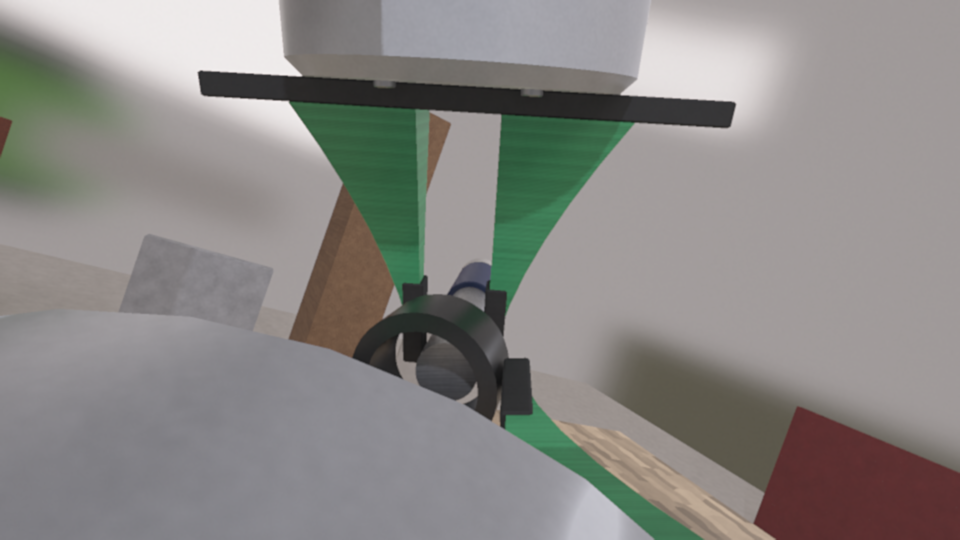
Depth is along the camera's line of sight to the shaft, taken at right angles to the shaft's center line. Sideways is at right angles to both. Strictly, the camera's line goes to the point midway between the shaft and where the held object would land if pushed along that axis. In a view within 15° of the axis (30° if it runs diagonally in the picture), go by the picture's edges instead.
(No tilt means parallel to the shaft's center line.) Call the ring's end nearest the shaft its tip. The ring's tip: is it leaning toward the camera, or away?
toward

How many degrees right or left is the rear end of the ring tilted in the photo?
8° left.

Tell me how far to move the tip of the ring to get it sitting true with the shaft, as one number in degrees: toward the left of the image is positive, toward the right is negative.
8°

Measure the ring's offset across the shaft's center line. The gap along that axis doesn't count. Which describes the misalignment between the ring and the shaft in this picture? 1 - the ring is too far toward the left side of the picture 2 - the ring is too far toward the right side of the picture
1

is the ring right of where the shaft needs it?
no

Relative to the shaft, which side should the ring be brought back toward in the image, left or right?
Right

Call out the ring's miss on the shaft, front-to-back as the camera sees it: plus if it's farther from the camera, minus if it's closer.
-5.5 mm

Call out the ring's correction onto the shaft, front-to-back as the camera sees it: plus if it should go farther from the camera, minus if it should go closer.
+5.5 mm
